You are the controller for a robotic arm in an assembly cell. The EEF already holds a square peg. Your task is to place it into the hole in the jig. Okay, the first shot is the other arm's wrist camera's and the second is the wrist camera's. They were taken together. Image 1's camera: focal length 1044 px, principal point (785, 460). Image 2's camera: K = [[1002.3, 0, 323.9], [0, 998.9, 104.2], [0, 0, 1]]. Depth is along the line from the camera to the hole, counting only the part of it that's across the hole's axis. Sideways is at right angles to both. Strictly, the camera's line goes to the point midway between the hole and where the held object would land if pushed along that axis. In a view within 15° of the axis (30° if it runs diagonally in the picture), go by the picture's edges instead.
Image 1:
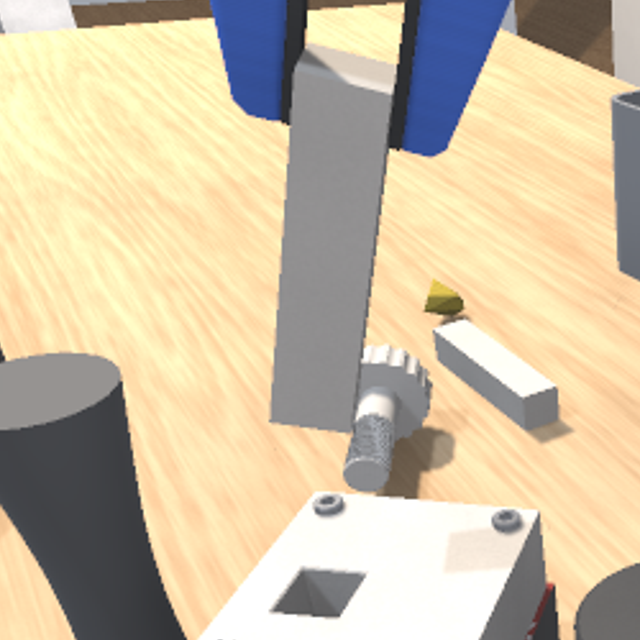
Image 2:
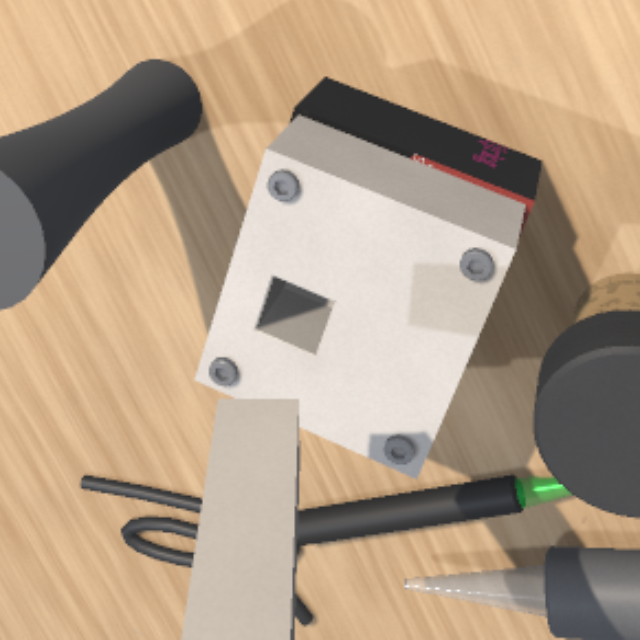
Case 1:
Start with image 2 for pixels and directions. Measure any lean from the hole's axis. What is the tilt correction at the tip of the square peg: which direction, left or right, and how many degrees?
Right, 16°
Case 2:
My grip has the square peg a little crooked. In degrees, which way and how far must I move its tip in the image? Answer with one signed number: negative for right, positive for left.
-16°
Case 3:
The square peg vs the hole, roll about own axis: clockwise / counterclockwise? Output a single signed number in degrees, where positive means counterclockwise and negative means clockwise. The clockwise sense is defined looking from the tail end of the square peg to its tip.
17
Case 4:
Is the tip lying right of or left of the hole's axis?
right
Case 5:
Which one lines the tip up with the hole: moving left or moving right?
left
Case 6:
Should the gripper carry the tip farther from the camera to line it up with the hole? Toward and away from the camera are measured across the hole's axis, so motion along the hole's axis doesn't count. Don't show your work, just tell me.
yes
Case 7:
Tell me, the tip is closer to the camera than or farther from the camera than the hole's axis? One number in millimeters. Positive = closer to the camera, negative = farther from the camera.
5
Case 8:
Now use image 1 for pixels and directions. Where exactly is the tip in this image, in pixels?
(315, 407)
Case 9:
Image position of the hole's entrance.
(319, 591)
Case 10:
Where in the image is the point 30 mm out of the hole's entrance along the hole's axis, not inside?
(286, 462)
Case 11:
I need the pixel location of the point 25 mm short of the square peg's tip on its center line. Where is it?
(327, 282)
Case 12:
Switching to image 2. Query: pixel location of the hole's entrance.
(294, 316)
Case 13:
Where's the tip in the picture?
(259, 431)
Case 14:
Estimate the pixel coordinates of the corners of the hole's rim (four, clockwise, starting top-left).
(273, 277), (334, 303), (315, 356), (255, 330)
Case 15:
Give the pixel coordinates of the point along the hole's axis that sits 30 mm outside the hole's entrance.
(242, 401)
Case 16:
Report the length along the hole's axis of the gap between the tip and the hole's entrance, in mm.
40
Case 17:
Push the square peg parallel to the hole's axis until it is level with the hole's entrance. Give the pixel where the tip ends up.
(325, 311)
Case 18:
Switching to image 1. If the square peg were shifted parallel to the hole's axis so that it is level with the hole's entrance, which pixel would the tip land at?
(356, 581)
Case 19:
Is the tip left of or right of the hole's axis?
right
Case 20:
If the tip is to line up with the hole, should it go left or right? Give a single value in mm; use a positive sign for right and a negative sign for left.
-7
